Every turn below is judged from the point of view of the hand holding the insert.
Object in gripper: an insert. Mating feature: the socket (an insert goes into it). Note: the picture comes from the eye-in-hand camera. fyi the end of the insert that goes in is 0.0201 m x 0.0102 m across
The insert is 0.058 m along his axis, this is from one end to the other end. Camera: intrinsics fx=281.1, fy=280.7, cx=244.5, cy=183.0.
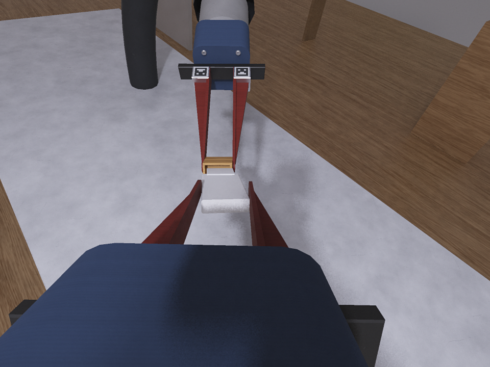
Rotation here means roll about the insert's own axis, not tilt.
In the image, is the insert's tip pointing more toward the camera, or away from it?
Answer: Away
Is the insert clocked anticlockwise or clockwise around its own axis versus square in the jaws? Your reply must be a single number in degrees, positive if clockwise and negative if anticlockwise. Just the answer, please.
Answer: 0
